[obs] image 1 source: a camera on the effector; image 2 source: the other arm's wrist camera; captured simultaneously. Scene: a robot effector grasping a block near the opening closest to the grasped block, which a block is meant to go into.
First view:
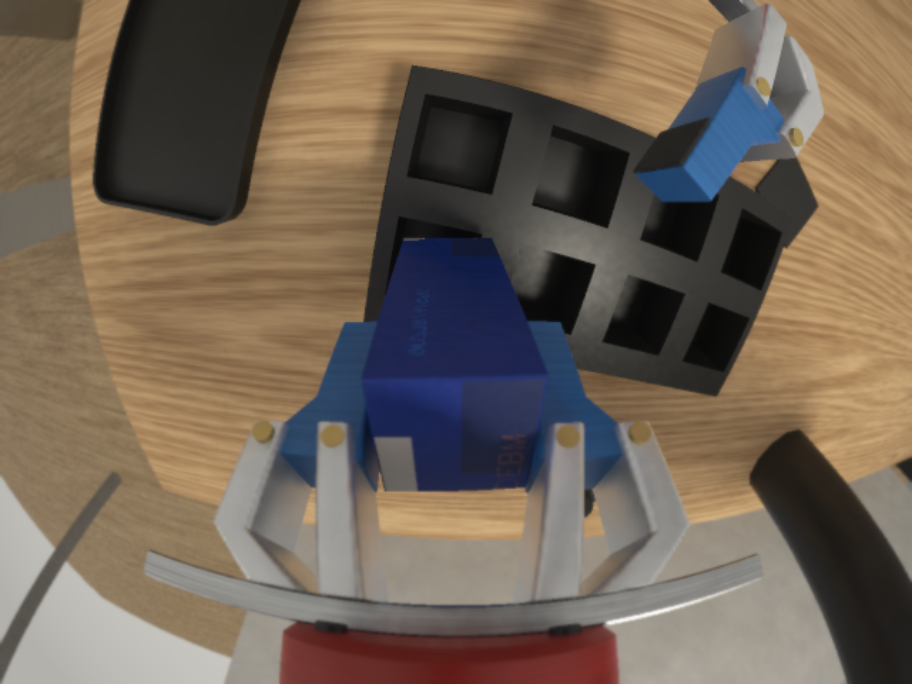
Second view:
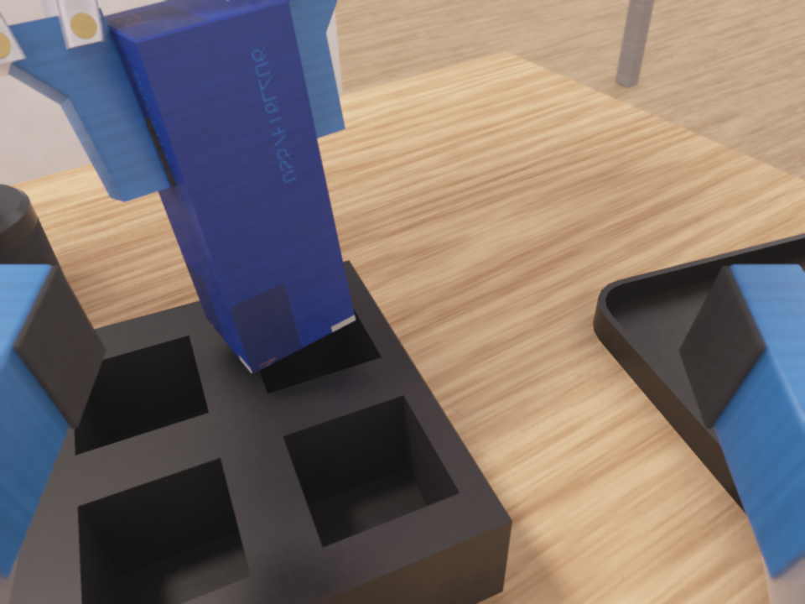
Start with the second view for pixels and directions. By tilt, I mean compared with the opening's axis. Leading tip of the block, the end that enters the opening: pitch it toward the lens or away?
Away

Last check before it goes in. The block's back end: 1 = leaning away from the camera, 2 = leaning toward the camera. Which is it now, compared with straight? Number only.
1

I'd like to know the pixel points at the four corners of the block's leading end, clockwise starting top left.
(209, 320), (301, 277), (353, 321), (253, 373)

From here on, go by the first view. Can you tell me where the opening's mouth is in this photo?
(431, 264)

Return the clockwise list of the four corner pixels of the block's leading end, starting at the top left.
(405, 239), (490, 238), (487, 313), (409, 314)

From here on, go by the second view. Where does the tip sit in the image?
(279, 320)

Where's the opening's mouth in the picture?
(308, 338)

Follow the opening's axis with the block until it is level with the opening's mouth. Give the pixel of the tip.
(284, 342)

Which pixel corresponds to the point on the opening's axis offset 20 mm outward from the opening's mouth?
(299, 282)

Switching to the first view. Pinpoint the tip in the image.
(448, 277)

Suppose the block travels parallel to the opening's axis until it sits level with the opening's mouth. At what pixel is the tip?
(448, 271)

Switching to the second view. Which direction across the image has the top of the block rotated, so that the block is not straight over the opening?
Left

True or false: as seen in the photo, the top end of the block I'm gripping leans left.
True

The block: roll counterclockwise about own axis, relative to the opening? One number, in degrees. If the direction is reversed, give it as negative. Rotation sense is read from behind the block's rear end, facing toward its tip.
12.9

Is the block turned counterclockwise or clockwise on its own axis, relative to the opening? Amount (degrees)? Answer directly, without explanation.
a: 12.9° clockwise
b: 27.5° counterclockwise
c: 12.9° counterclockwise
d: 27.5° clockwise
c

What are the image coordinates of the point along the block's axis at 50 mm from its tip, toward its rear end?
(229, 151)

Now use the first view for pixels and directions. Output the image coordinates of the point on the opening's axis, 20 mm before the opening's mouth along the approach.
(427, 279)
